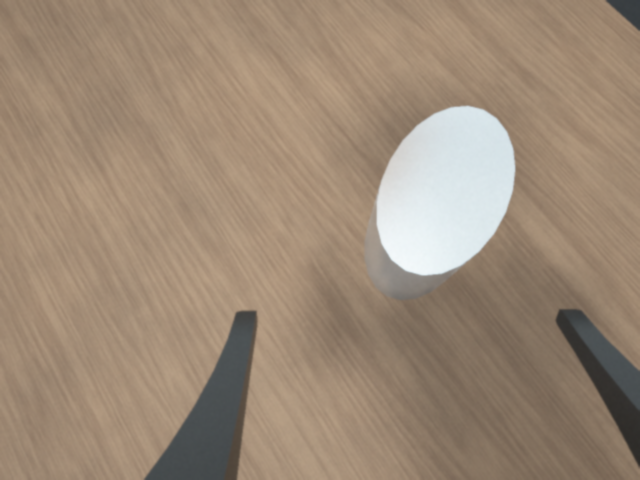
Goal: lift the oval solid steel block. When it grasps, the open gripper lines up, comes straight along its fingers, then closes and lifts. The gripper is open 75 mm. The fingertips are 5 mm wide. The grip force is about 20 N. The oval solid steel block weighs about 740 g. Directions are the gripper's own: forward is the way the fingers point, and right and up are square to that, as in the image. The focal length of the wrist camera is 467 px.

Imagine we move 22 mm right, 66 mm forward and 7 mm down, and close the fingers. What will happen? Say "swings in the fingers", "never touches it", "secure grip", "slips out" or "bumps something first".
secure grip
